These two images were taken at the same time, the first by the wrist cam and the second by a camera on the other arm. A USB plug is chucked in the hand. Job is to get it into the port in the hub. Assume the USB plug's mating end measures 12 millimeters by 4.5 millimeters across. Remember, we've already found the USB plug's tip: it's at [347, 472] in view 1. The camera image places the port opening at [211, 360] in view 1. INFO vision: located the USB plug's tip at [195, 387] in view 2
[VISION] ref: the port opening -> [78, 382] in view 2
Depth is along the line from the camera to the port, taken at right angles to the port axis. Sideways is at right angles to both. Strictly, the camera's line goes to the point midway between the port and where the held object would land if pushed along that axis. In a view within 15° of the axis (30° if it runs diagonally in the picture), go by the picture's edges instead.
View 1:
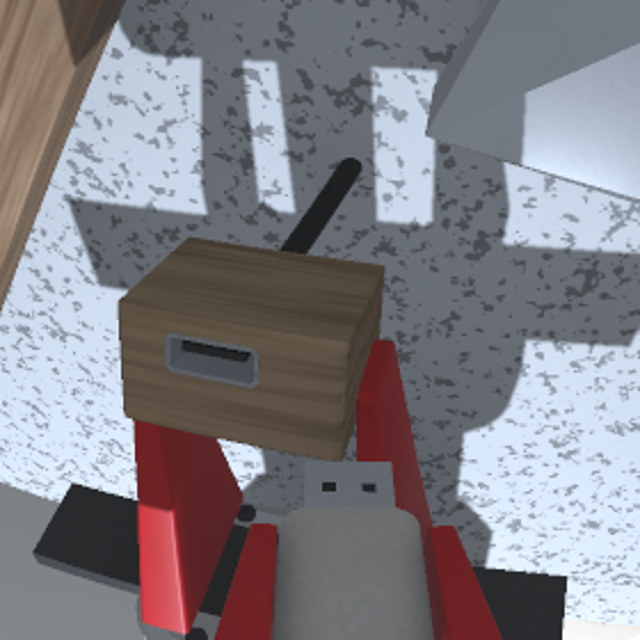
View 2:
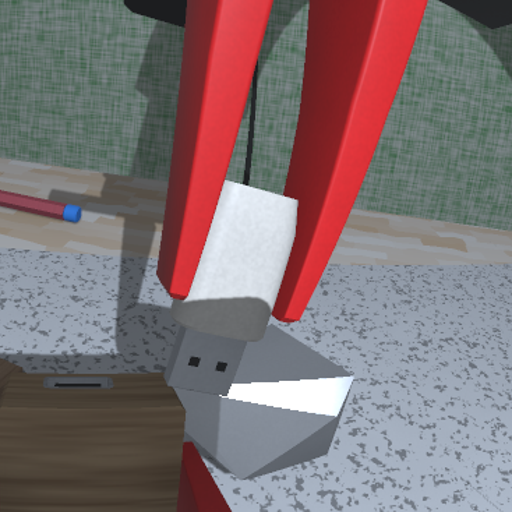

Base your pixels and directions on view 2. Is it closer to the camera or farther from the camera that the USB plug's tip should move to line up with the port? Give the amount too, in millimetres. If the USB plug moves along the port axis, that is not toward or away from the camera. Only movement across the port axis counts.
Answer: 9.4 mm farther
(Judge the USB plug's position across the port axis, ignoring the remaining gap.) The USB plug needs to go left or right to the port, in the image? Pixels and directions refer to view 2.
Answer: Left
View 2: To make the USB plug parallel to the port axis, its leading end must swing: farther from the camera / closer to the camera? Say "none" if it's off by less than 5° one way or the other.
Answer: none
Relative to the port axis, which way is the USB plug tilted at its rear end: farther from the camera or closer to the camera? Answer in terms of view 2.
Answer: Closer
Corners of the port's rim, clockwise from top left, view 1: [169, 336], [253, 352], [253, 384], [170, 367]
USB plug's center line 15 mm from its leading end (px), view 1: [349, 547]
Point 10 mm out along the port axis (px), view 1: [184, 395]
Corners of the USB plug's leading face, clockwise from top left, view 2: [162, 376], [221, 387], [227, 397], [166, 386]
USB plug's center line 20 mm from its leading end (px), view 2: [229, 286]
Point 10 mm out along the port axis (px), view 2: [79, 336]
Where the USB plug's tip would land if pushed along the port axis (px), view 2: [193, 403]
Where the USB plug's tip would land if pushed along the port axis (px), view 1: [352, 458]
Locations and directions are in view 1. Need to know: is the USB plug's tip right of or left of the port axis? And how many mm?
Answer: 24.4 mm right
